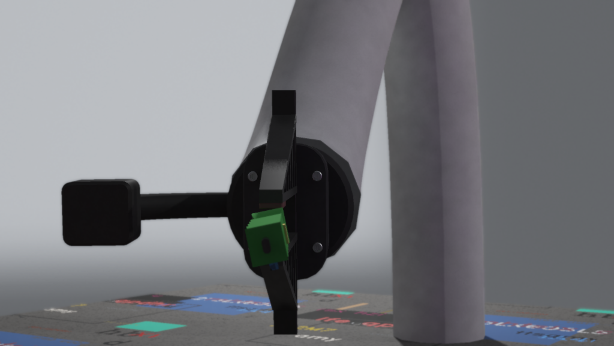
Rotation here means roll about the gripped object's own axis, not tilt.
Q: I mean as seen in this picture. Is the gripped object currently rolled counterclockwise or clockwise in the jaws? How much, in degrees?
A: 11 deg counterclockwise
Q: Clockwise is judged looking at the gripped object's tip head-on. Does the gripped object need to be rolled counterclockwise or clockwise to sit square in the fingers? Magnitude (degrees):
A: 11 deg clockwise
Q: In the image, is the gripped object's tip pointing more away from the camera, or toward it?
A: toward
